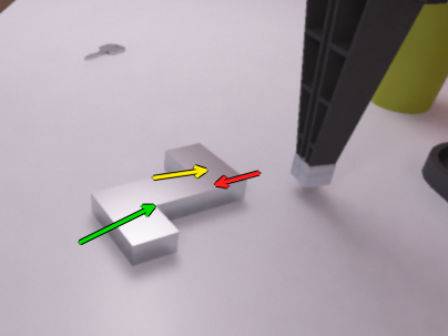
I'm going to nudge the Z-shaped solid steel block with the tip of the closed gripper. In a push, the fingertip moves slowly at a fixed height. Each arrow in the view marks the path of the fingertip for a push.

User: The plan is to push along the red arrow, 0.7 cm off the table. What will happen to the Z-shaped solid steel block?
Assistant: It slides along with almost no turn.
